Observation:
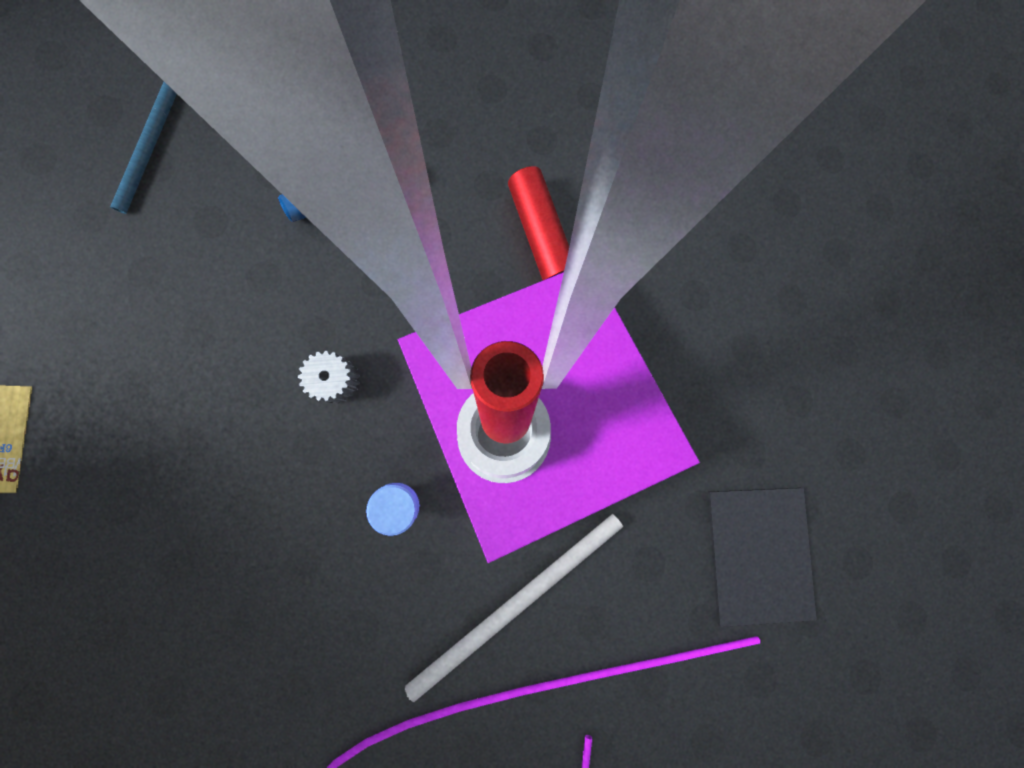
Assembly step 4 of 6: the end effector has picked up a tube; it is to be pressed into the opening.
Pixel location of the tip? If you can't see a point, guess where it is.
[506, 418]

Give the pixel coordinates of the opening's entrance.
[503, 427]

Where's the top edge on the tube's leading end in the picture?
[506, 394]

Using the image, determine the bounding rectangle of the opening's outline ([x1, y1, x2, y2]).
[474, 399, 532, 456]

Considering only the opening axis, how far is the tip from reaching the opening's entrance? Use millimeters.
Hard to tell from nearly end-on: roughly 0 to 14 mm. A look from the side would settle it.

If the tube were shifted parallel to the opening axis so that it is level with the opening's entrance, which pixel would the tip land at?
[506, 423]

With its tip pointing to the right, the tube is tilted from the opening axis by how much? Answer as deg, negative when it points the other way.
-0.4

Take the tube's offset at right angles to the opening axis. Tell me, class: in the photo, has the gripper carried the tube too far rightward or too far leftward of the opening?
It has carried it too far rightward.

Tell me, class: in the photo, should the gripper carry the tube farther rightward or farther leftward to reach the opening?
It should carry it farther leftward.

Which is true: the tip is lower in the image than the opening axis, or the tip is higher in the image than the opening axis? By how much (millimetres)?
2 mm higher

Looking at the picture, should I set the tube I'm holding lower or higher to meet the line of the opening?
lower

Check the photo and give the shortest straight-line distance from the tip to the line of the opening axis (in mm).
2
